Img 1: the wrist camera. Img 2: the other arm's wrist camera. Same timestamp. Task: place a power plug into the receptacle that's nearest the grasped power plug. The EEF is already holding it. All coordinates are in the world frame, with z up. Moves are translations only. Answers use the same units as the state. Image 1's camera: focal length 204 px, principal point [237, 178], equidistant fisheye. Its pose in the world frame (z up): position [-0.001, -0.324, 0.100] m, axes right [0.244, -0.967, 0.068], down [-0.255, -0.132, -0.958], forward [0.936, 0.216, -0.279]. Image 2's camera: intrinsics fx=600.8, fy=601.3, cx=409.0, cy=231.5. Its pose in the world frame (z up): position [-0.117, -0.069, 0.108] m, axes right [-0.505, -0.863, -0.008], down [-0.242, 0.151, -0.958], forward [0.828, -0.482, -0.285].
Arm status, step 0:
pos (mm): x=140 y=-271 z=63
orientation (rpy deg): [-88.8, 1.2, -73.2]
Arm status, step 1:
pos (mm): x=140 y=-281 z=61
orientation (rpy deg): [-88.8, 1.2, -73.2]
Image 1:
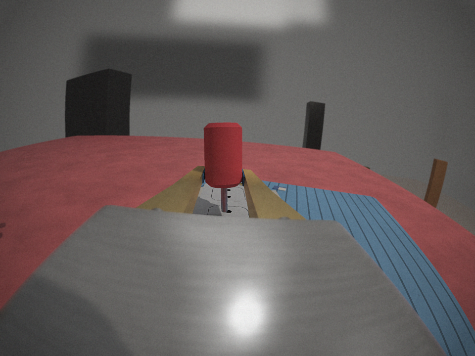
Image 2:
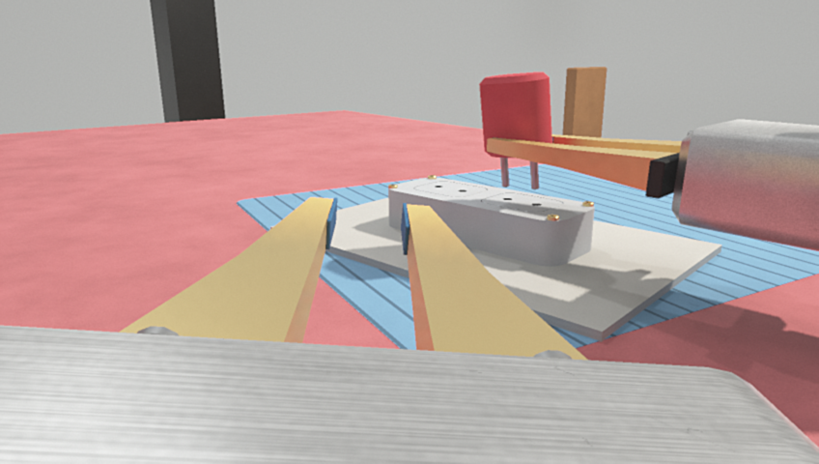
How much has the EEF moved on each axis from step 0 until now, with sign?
x=0 y=-10 z=-2
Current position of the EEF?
x=140 y=-281 z=61
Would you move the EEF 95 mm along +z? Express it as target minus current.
x=0 y=0 z=95
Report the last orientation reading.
[-88.8, 1.2, -73.2]
